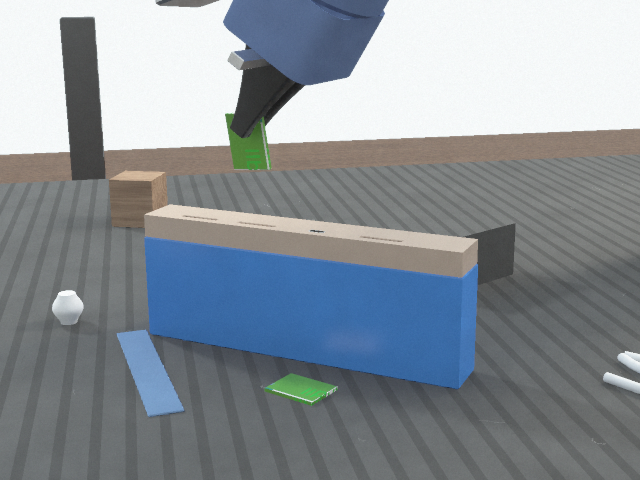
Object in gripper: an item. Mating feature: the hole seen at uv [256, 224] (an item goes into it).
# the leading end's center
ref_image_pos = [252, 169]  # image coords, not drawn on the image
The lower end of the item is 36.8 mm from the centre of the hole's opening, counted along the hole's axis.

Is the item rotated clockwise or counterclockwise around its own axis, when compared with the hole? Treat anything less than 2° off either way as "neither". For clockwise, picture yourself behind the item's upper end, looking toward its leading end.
clockwise
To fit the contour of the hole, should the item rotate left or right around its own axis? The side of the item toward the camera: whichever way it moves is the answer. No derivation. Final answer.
right
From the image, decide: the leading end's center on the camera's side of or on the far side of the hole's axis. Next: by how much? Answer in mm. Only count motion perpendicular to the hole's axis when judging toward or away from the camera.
Can't tell exactly from this view: probably between 23 mm to the camera's side and 13 mm to the camera's side. A closer look or another angle would help.
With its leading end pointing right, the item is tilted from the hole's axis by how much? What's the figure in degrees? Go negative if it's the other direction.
7
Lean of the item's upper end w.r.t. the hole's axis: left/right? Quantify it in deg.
7° left
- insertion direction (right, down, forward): [0.01, 0.96, 0.27]
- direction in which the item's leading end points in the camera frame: [0.14, 0.95, 0.30]
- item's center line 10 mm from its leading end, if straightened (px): [252, 151]
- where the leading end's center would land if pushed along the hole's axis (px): [254, 233]
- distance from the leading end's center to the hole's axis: 20 mm
